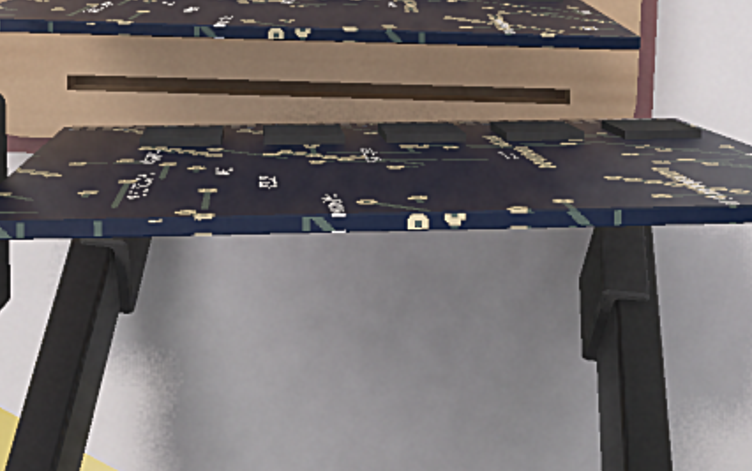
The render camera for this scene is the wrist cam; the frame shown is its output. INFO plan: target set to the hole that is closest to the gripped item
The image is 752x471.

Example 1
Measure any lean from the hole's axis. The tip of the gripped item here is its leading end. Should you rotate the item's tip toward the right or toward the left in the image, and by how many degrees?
Toward the right, 6°
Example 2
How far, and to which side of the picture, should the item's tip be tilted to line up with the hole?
6° to the right
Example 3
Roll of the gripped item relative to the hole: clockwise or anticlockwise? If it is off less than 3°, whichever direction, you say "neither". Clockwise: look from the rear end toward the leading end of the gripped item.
neither
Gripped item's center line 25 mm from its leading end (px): (396,154)
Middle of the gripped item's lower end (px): (376,128)
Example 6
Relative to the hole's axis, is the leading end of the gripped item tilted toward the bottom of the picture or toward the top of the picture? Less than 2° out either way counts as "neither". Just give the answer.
Down
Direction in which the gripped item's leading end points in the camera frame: [-0.10, -0.04, 0.99]
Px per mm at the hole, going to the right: 6.2
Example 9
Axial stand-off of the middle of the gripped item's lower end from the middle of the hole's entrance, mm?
Unclear from nearly end-on: probably 27 to 50 mm. A side view would help.
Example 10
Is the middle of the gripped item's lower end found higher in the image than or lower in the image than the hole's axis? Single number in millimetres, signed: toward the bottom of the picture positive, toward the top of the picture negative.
-1.3
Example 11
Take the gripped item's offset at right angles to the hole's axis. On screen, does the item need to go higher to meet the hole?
No
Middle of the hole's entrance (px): (318,89)
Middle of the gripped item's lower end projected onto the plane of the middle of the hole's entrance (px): (377,81)
